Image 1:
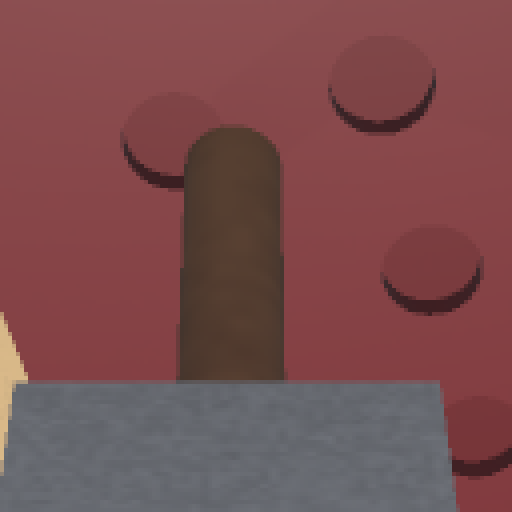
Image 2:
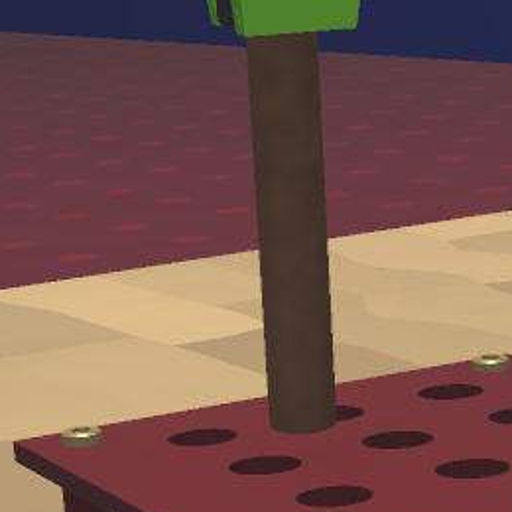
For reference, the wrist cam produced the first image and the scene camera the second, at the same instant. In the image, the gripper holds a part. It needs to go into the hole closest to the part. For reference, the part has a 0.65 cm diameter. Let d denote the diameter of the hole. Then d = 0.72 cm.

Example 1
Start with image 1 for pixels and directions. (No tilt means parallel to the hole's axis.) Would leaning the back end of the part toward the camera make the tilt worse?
No

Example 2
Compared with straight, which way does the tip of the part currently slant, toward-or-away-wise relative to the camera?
Toward the camera

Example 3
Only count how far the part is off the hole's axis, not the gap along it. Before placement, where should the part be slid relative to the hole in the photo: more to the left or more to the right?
It should be slid more to the left.
